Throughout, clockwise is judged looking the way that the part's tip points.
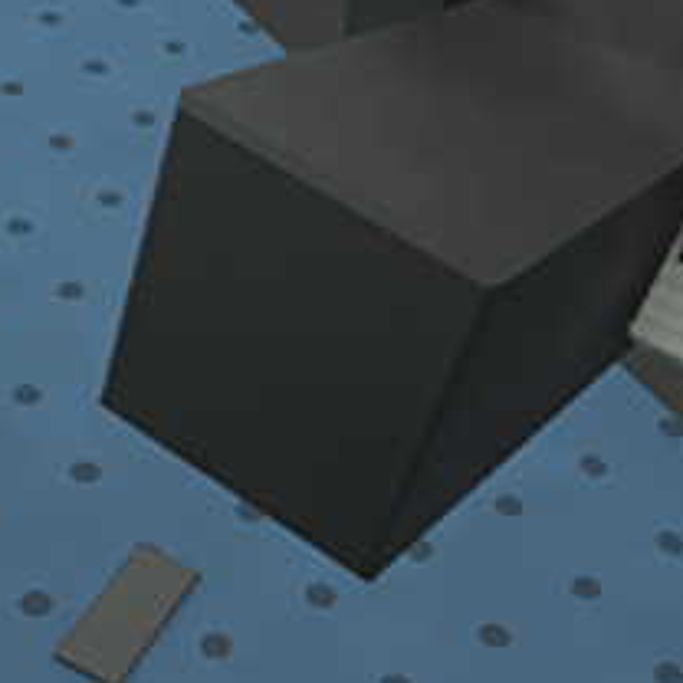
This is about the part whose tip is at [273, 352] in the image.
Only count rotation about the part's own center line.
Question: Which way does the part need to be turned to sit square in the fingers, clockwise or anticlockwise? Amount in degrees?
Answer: Clockwise, 6°
